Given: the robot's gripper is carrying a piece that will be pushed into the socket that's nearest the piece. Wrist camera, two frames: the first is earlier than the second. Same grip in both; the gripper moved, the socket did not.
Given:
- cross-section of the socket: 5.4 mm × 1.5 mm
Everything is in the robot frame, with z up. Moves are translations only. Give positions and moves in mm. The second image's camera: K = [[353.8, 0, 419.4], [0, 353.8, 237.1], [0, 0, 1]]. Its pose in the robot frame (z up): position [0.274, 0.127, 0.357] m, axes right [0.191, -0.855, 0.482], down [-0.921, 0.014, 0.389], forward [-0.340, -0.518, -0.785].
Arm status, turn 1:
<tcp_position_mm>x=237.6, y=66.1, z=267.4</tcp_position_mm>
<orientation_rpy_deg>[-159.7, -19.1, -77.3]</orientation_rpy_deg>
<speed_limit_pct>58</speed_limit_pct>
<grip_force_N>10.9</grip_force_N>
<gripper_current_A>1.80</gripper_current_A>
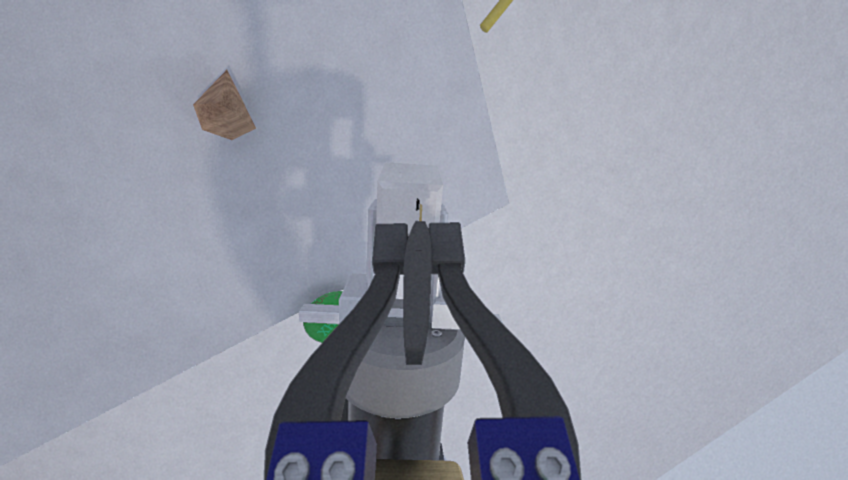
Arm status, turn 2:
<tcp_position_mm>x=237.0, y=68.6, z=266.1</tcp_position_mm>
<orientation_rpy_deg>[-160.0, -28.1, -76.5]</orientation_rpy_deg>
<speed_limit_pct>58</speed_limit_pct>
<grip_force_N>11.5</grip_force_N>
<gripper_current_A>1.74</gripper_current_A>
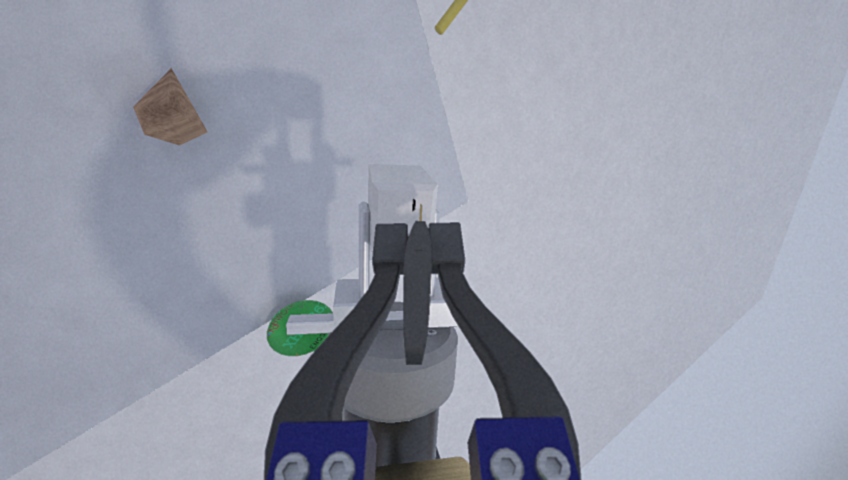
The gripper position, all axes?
x=237.0, y=68.6, z=266.1
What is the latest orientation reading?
[-160.0, -28.1, -76.5]
